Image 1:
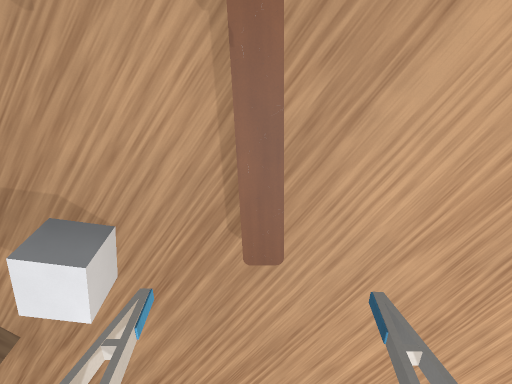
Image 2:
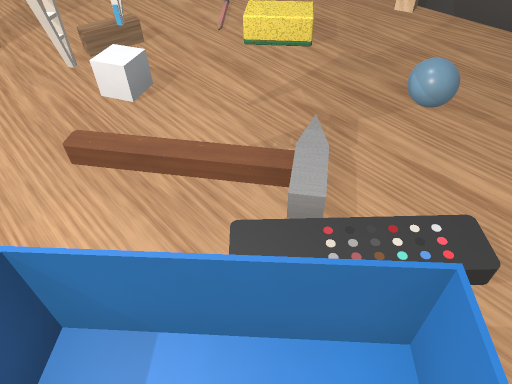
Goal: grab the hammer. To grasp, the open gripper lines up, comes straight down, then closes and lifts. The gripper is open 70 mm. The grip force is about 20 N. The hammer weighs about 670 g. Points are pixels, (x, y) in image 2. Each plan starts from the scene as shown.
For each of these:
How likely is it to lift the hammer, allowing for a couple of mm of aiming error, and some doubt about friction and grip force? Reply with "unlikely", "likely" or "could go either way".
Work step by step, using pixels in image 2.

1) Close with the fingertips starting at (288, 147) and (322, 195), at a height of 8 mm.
Way in: a finger hits the hammer at (327, 176).
Answer: unlikely

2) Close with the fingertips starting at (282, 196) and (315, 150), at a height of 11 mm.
Way in: a finger hits the hammer at (314, 134).
Answer: unlikely
